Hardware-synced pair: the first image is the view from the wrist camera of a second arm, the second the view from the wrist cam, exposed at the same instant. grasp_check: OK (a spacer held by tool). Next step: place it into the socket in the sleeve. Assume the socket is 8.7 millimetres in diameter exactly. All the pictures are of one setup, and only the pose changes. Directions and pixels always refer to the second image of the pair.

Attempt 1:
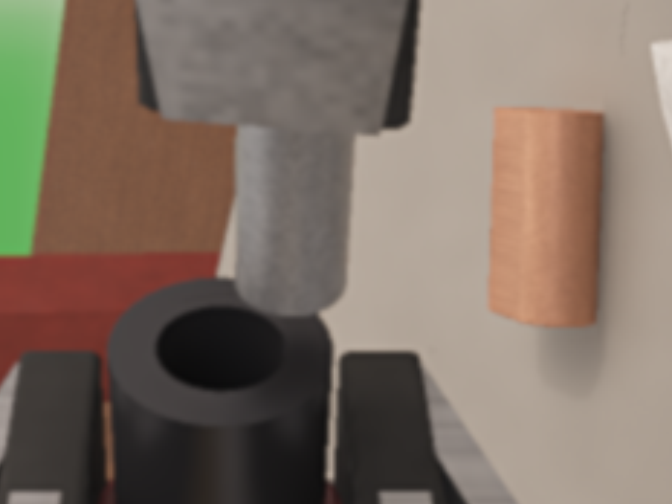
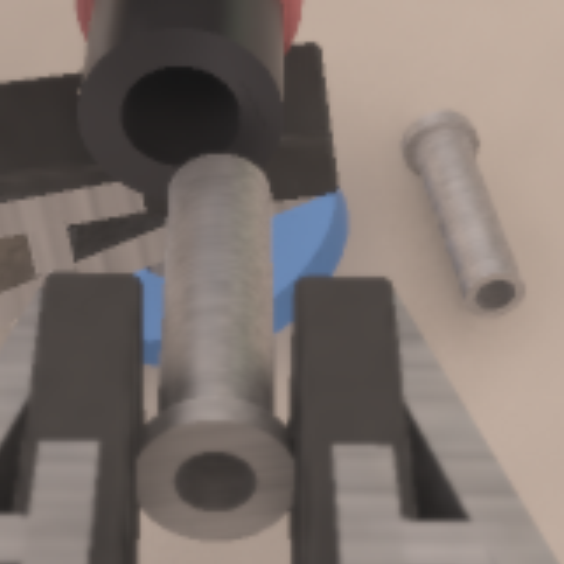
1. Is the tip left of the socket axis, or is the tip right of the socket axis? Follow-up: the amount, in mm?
Right, 3.1 mm
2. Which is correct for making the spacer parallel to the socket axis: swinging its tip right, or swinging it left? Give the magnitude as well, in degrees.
Right, 1°
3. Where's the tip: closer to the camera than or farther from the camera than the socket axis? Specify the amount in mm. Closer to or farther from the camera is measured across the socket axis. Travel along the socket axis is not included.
Farther, 4.1 mm
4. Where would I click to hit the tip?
(219, 195)

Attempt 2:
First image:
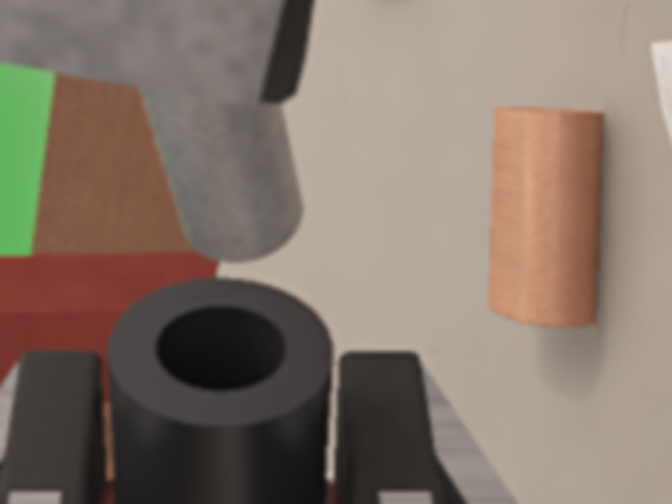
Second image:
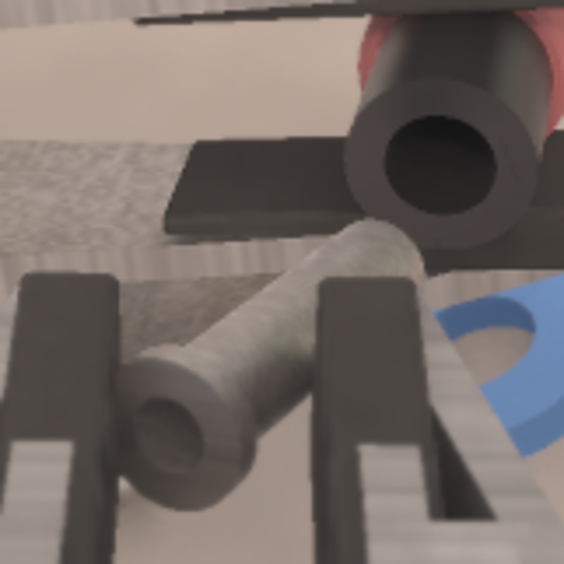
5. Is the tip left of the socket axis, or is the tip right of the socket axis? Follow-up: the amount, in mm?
Left, 2.4 mm
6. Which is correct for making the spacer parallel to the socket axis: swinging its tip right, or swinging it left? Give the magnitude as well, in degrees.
Left, 18°
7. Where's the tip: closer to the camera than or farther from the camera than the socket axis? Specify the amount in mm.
Farther, 2.1 mm
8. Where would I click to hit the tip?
(377, 268)

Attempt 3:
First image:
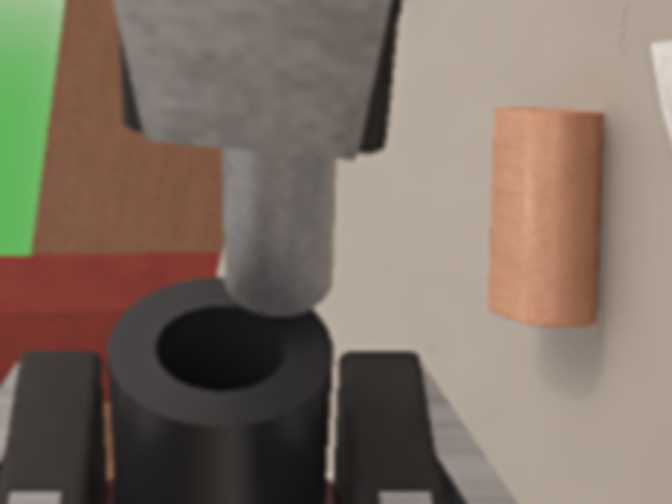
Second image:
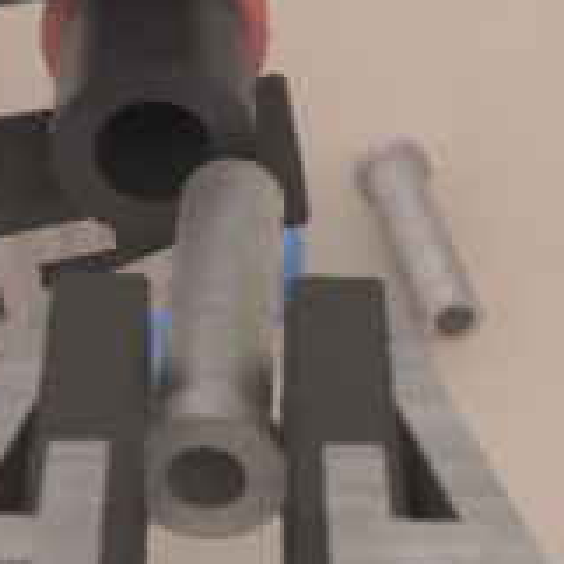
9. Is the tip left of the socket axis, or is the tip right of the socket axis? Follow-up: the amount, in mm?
Right, 5.5 mm
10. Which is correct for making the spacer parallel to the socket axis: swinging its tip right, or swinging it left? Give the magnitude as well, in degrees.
Left, 5°
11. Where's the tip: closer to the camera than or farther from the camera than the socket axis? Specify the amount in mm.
Farther, 3.3 mm
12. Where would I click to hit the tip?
(232, 201)
